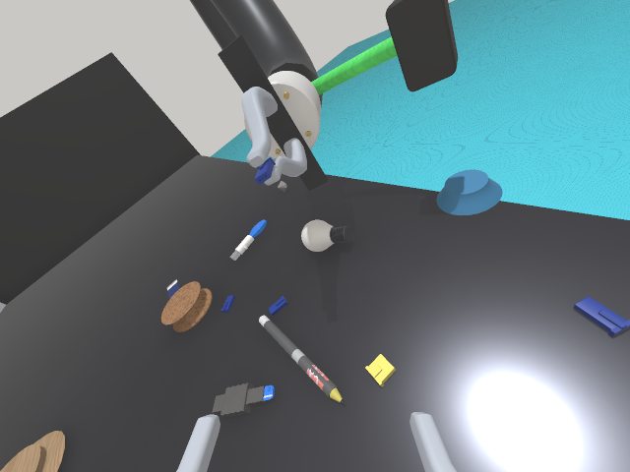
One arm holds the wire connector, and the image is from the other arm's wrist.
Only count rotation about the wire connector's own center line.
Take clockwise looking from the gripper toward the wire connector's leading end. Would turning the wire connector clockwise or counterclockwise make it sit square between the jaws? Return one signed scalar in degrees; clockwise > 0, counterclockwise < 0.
-4
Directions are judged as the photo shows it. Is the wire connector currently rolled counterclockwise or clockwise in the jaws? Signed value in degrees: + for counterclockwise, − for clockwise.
4
